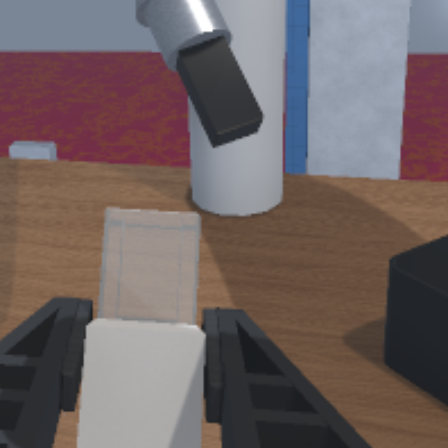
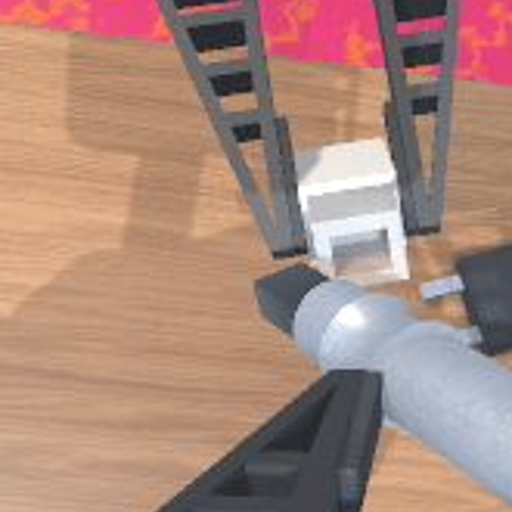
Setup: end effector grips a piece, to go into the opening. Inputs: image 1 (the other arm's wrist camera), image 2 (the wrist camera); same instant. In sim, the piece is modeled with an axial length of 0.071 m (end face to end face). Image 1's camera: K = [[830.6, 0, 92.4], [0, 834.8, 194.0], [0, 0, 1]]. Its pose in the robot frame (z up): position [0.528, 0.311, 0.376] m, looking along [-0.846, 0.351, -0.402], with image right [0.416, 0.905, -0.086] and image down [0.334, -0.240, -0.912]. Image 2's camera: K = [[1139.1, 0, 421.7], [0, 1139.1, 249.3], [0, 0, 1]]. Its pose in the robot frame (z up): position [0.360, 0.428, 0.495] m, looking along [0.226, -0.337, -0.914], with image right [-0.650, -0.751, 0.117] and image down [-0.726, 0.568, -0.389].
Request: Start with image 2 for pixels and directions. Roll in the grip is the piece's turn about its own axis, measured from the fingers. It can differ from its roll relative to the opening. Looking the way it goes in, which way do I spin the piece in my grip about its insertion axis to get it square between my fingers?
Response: Clockwise

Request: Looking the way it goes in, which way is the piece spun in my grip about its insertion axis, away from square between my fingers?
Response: Counterclockwise

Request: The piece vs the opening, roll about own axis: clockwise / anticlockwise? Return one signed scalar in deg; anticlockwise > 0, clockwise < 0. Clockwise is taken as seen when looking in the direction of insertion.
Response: 4
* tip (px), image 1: [238, 133]
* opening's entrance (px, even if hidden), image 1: [152, 219]
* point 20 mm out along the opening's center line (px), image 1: [159, 112]
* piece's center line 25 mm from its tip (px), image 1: [183, 17]
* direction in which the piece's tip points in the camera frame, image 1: [0.35, 0.88, -0.33]
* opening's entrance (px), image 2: [361, 252]
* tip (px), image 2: [280, 288]
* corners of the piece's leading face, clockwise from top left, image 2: [252, 281], [299, 262], [306, 294], [260, 314]
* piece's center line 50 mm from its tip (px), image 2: [458, 400]
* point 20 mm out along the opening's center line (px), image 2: [371, 292]
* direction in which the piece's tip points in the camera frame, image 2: [-0.54, -0.25, 0.80]
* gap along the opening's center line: 16.0 mm
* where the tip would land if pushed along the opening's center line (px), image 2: [279, 256]
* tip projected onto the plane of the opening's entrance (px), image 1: [235, 222]
